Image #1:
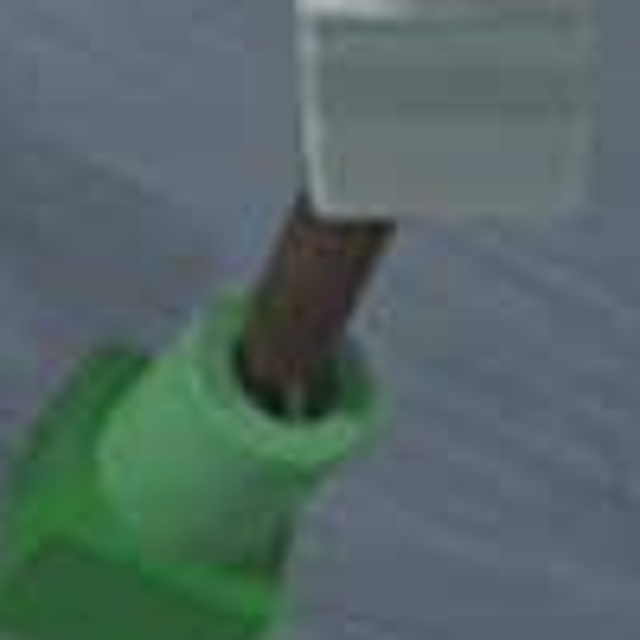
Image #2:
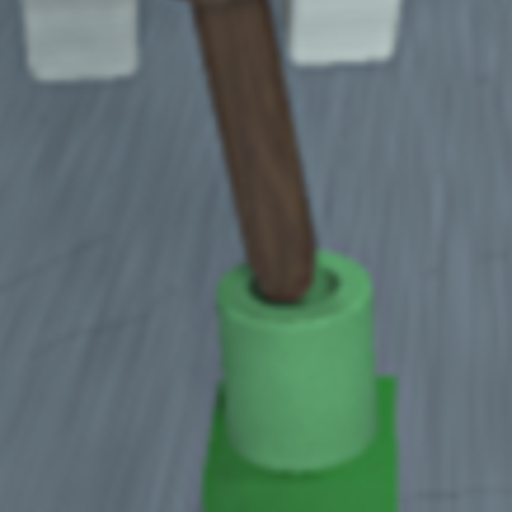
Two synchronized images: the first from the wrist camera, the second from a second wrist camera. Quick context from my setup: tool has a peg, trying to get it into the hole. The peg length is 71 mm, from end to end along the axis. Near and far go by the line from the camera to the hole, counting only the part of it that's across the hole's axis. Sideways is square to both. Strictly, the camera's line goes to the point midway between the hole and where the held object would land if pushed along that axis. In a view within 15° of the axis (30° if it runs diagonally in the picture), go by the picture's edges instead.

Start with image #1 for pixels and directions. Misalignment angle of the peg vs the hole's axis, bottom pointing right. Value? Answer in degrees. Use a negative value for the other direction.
12
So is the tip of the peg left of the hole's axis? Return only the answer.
Yes
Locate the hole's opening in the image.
[285, 371]
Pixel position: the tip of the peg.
[277, 357]
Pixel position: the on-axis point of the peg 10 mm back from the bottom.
[314, 278]
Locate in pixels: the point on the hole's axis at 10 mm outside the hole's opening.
[341, 310]
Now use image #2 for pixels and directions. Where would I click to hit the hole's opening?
[293, 285]
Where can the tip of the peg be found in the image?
[288, 285]
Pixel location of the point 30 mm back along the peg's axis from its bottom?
[241, 58]
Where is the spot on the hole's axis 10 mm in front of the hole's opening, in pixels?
[288, 205]
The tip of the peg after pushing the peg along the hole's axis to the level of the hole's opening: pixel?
[289, 290]
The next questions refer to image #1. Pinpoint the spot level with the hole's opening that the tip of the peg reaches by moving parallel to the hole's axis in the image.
[273, 361]
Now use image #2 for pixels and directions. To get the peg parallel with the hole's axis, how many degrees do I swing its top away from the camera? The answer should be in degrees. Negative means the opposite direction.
10
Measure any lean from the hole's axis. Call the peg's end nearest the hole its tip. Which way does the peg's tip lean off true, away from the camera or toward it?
Away
